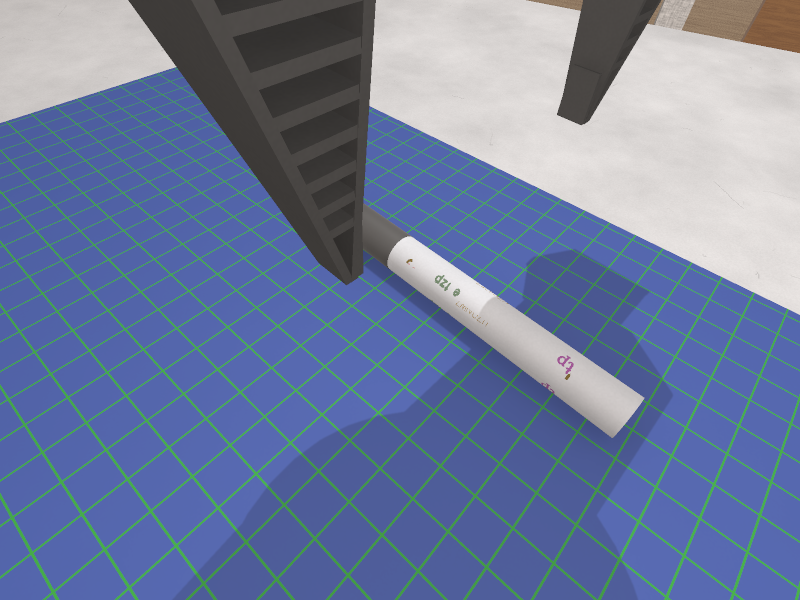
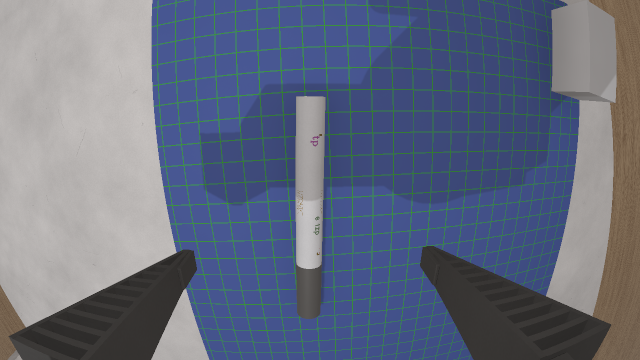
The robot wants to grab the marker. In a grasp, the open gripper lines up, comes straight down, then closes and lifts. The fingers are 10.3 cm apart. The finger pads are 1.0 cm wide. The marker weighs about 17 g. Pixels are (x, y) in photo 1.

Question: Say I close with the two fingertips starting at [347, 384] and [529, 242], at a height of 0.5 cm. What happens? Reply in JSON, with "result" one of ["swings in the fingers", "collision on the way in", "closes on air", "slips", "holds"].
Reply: {"result": "holds"}
